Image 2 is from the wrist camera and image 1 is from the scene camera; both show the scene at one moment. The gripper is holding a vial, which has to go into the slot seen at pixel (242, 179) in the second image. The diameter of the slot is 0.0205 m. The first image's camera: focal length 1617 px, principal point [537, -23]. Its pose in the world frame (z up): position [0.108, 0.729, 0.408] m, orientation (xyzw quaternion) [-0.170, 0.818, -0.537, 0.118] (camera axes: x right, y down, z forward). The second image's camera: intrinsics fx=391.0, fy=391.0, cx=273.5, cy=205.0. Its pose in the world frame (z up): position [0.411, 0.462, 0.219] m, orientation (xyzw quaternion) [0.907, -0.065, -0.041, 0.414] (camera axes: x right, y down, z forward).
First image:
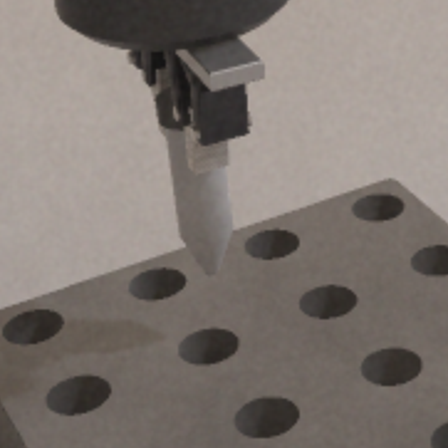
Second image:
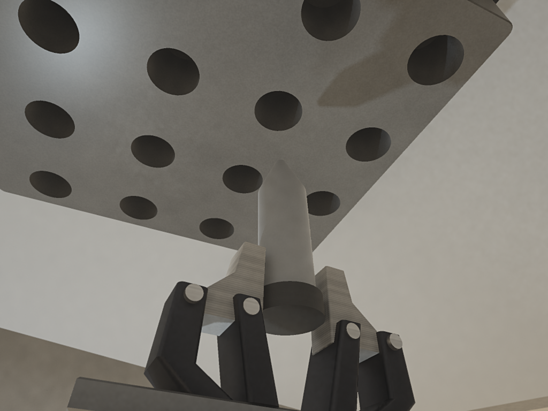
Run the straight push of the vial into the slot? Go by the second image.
Not yet. Tilt the vial's tail end 2.6 degrees left, pivoting on its tip. Move the vial 16.3 mm left and 36.5 mm to the far side. Then guide it straight in.
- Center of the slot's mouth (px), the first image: [328, 301]
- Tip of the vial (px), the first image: [211, 271]
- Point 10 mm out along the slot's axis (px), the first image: [326, 277]
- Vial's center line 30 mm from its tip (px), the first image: [201, 192]
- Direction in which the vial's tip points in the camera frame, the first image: [0.04, 0.93, 0.36]
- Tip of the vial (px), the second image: [280, 163]
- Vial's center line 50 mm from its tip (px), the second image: [286, 275]
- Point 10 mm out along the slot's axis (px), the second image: [241, 194]
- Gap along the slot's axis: 25.6 mm
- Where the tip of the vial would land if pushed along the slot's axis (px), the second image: [281, 123]
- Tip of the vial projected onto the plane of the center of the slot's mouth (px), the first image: [218, 335]
